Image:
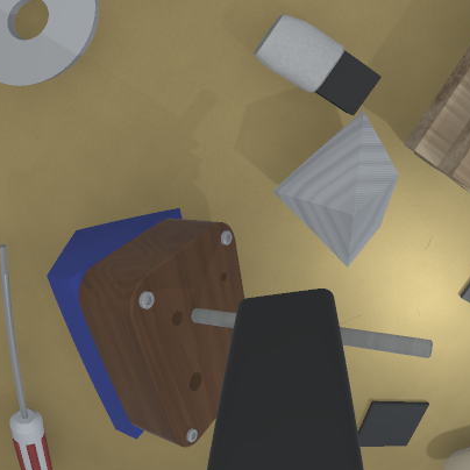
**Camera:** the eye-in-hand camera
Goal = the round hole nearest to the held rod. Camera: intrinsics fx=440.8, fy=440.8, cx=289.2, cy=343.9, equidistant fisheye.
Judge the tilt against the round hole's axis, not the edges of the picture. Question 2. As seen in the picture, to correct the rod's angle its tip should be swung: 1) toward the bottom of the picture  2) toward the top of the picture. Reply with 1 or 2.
2
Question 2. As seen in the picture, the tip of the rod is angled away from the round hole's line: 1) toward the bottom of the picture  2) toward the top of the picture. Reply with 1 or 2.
1
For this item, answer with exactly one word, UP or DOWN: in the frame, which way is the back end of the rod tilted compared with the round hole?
UP
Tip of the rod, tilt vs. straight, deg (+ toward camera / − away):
-3°
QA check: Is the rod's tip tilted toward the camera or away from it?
The tip is tilted 3° away from the camera.
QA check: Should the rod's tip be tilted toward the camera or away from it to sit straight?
The tip should be tilted 3° toward the camera.
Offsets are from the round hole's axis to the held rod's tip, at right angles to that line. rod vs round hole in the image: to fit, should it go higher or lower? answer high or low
low
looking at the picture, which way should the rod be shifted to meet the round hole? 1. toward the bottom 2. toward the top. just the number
1
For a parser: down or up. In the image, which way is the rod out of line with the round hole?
up
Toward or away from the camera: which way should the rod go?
Toward the camera
